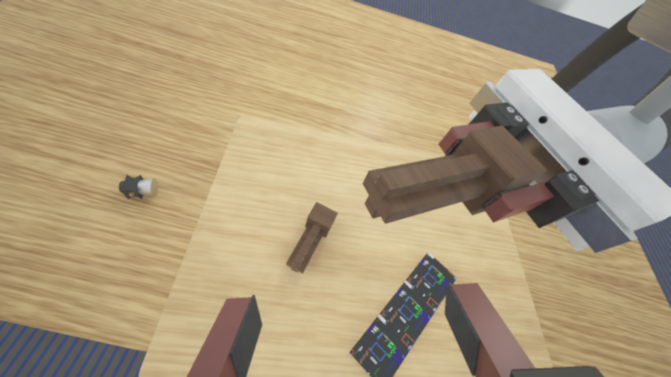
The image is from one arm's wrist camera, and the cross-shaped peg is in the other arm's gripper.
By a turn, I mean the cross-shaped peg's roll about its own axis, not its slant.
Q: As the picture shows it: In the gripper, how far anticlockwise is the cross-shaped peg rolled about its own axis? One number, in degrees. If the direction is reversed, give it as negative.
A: 4
